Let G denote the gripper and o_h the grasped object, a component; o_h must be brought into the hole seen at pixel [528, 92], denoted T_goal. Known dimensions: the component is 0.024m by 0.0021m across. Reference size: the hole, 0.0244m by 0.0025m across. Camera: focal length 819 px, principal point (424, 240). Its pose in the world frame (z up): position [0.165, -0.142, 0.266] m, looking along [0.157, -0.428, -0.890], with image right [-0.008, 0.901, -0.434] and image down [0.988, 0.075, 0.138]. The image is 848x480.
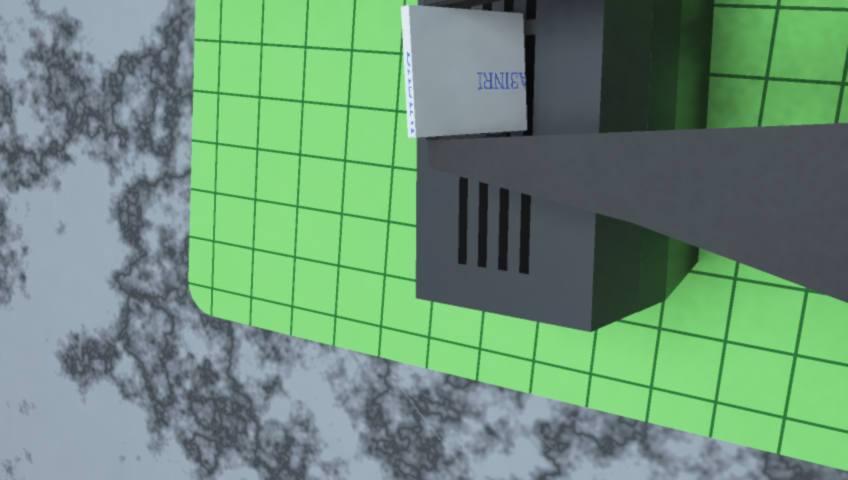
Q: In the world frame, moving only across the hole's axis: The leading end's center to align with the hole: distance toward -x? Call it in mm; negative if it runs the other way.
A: -4.1
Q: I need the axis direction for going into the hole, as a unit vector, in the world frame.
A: [0.00, 0.23, -0.97]
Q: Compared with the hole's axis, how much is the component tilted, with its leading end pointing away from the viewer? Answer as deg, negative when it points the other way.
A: -8.5
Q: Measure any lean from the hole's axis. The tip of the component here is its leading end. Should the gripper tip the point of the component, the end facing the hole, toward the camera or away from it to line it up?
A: Away from it
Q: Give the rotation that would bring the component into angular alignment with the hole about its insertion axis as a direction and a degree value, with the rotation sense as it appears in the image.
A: clockwise 3.3 deg
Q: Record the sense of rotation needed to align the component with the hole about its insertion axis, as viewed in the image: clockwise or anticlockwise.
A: clockwise
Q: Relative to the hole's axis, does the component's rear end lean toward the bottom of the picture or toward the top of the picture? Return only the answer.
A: Down
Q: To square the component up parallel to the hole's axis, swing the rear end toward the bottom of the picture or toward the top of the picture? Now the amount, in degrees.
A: Up, 2.4 degrees
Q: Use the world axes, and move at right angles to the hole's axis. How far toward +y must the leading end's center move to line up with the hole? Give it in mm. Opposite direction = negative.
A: -0.8
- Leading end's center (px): (521, 72)
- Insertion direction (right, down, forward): [0.63, -0.12, 0.77]
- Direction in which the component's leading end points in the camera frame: [0.74, -0.13, 0.66]
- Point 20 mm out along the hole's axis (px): (475, 90)
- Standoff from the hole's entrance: 4.3 mm
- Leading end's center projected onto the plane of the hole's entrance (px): (532, 73)
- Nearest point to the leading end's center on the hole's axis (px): (518, 92)
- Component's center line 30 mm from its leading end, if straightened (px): (433, 66)
